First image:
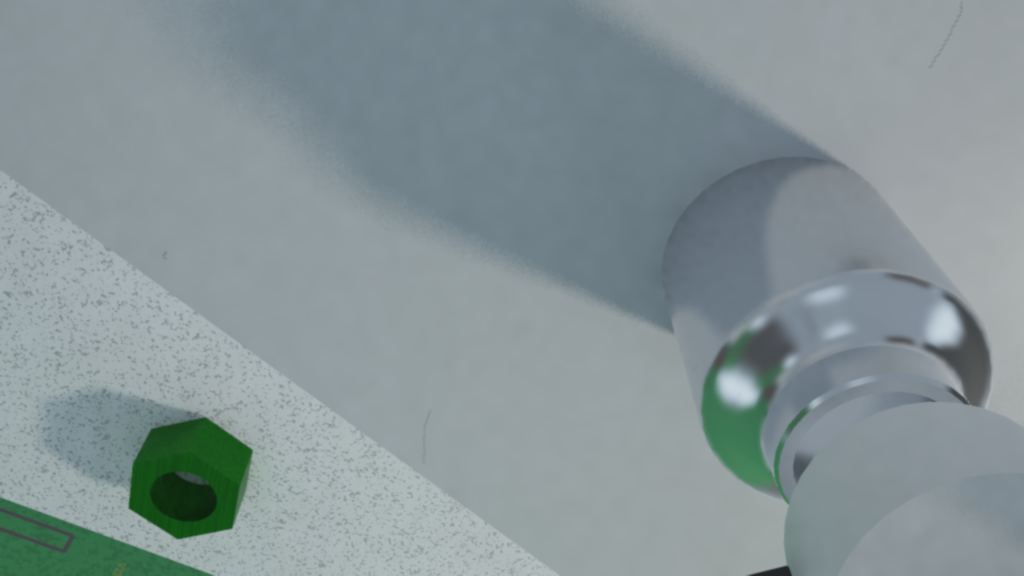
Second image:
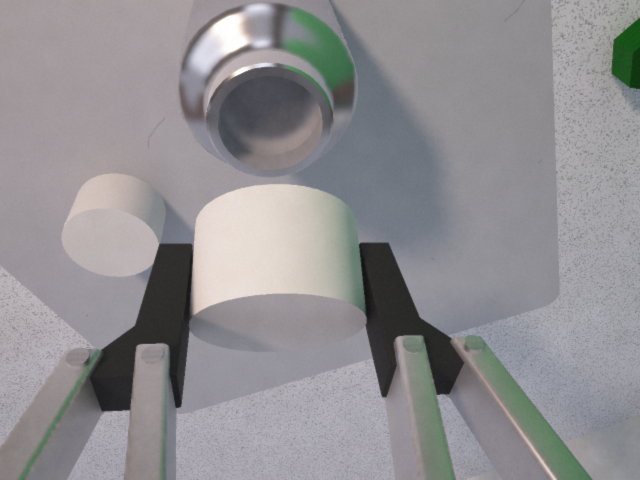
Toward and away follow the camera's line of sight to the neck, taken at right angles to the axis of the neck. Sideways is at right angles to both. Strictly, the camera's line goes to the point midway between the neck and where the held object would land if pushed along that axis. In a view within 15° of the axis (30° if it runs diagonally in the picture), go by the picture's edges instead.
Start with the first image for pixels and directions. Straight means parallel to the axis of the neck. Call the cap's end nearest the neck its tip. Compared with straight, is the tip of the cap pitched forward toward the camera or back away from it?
The tip is pitched back away from the camera.
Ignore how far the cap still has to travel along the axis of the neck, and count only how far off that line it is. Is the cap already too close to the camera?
Yes
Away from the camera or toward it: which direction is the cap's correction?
Away from the camera.
